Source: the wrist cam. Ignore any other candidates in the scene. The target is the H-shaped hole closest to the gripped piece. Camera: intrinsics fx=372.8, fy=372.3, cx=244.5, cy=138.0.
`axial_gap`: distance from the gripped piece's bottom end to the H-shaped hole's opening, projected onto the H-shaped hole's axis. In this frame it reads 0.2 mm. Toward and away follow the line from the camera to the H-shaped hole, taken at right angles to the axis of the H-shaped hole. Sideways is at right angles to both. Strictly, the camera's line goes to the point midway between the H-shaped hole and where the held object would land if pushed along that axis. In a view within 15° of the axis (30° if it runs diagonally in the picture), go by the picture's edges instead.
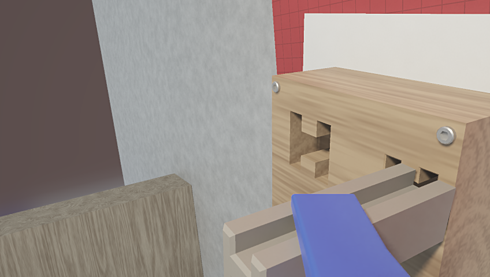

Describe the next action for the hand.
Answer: Turn the gripped piece 3° anticlockwise, as seen from its back end. Shift the gripped piece 5.3 mm toward the top of the picture and 5.7 mm away from the viewer. Then push it straight in.
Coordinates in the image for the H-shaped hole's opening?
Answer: x=406, y=191
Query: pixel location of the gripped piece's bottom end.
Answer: x=423, y=199
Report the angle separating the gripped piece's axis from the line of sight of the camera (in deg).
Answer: 41
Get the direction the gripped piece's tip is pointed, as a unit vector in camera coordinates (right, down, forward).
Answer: [0.86, -0.19, 0.47]
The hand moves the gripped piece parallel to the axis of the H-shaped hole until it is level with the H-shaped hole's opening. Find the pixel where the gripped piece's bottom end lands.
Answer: x=423, y=199
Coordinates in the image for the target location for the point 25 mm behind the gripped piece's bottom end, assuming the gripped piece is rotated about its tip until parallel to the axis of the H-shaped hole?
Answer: x=377, y=219
